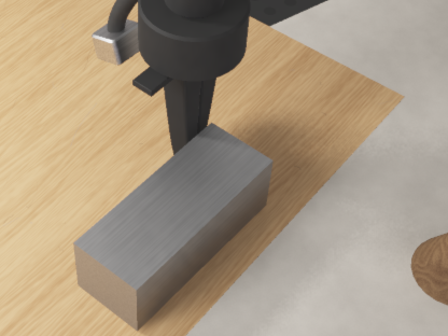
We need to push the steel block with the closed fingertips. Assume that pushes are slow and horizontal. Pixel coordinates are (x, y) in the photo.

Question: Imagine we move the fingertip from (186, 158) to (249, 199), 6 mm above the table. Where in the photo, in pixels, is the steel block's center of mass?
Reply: (175, 222)

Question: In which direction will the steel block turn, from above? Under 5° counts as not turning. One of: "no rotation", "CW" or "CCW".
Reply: CW
